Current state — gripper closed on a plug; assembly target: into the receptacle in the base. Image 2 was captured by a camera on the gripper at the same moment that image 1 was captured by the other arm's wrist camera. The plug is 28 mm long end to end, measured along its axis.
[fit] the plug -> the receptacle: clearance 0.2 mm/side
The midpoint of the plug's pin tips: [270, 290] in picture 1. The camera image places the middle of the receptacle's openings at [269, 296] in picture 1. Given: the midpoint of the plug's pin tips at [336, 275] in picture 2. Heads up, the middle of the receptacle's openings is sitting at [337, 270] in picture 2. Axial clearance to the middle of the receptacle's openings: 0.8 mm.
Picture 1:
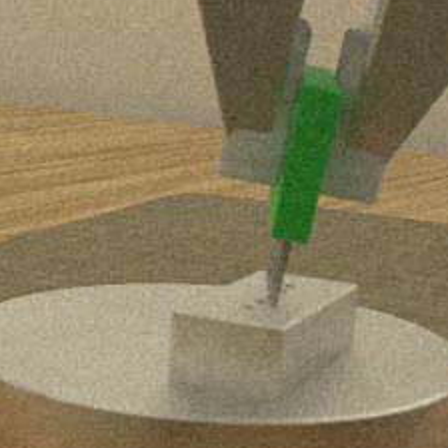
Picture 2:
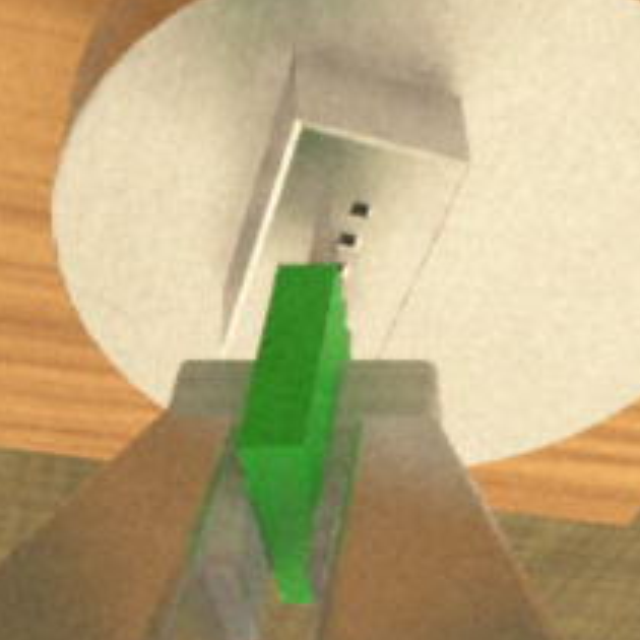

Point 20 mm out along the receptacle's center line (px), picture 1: [281, 142]
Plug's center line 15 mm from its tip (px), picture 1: [296, 179]
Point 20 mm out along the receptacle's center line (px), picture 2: [345, 450]
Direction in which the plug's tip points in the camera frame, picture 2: [0.00, -0.75, 0.66]
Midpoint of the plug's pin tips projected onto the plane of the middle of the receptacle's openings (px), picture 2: [336, 269]
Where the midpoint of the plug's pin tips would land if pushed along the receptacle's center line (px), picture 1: [270, 296]

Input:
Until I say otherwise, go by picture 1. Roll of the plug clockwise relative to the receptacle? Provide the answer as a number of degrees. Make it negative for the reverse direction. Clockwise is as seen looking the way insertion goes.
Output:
-23

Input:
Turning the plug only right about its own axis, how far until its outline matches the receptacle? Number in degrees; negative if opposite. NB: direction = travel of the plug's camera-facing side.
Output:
-23

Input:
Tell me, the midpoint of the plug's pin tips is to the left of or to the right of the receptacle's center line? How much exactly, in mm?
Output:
0.0 mm

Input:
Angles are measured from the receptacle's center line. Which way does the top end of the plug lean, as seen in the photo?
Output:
Right

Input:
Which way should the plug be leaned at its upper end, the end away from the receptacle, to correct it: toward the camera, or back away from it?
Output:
Back away from it
